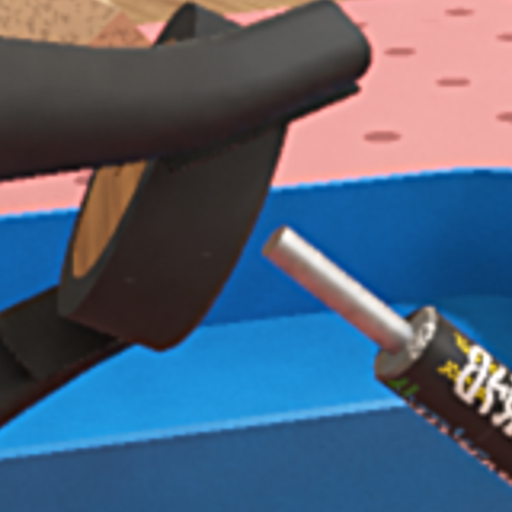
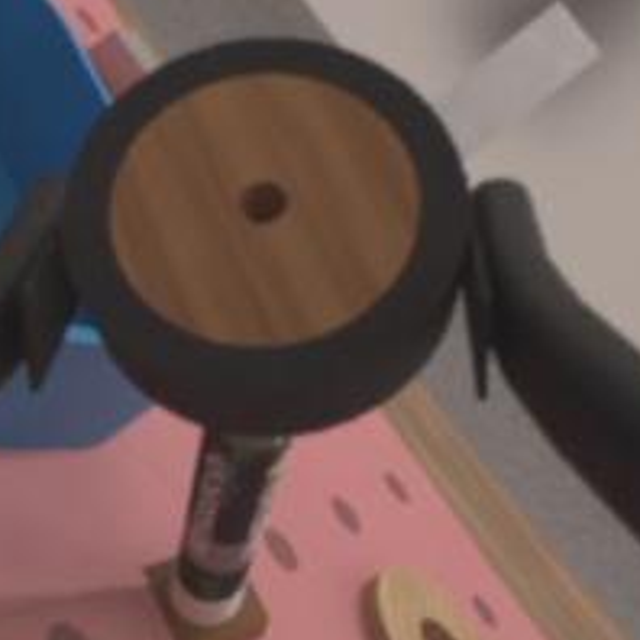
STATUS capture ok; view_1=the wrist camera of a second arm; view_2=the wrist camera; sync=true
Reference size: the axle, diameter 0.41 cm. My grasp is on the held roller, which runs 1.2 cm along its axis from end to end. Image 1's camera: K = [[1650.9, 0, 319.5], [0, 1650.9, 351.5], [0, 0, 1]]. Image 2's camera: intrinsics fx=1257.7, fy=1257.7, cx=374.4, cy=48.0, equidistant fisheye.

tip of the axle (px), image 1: x=273, y=240
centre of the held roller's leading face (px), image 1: x=223, y=200
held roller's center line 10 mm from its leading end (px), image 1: x=140, y=165
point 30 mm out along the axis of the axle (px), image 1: x=57, y=68
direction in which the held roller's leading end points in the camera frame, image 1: [0.88, 0.35, 0.31]
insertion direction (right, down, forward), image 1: [0.75, 0.58, 0.33]
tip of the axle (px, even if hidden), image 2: x=278, y=316
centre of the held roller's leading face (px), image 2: x=272, y=262
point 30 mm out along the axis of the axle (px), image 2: x=330, y=119
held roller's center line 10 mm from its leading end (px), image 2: x=264, y=213
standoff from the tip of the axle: 6.7 mm
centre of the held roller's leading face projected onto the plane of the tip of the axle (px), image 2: x=263, y=299
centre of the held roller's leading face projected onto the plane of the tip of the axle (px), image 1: x=269, y=236
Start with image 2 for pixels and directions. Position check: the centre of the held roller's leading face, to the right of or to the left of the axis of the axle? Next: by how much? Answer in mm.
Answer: 1.8 mm left
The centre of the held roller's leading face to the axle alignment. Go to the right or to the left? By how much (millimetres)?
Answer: 1.8 mm right
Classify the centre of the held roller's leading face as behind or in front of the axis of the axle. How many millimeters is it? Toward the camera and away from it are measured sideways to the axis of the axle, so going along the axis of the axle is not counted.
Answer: 1.5 mm behind
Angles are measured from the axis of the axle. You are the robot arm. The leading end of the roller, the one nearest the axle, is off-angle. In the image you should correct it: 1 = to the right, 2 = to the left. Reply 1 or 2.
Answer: 2
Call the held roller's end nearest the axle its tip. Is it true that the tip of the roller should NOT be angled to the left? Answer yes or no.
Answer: no
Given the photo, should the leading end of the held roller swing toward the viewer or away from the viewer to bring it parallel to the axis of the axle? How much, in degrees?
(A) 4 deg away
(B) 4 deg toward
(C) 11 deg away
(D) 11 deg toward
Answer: D
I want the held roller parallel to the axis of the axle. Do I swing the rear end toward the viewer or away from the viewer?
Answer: away
